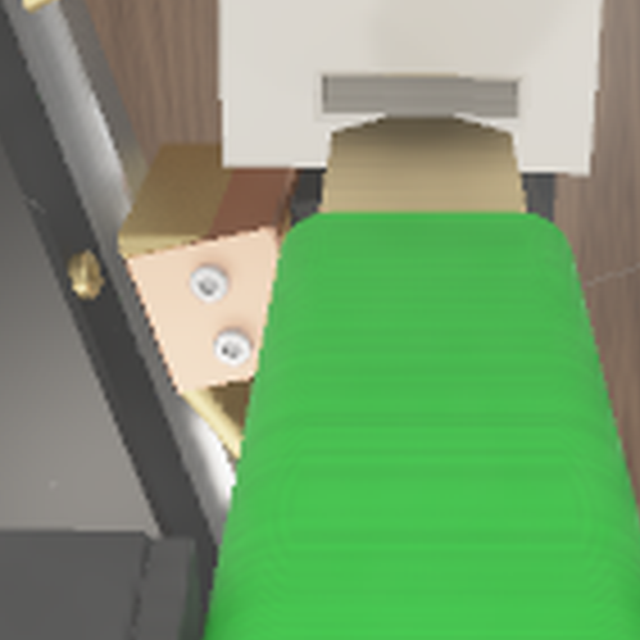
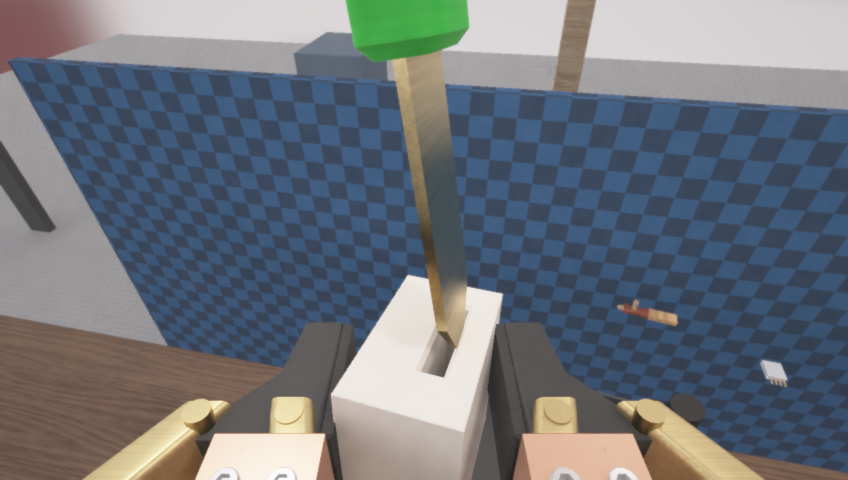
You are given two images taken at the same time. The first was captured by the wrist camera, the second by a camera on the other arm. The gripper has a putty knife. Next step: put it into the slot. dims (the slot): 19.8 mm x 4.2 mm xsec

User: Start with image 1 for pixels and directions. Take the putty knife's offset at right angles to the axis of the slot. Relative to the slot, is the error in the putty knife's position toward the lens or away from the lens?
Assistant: Away from the lens
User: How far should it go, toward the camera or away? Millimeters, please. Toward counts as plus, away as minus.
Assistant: +2.2 mm
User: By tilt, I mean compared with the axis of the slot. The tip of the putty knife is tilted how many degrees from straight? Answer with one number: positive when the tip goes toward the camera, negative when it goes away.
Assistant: -10°
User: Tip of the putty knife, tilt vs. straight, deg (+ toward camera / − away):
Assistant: -10°
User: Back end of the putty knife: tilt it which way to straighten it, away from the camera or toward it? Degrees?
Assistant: Away from the camera, 10°
